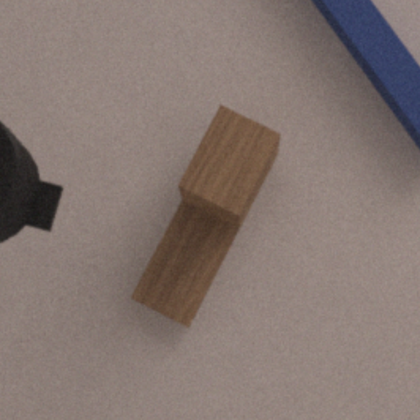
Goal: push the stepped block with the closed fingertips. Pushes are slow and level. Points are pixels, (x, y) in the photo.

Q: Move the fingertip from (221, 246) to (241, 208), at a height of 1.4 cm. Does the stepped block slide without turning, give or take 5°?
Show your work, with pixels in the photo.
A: In the photo, it goes mostly up.
The center of mass is at (221, 187).
The push's line passes right of the center of mass.
Pushing up, right of the center of mass, turns it counterclockwise.
Answer: No
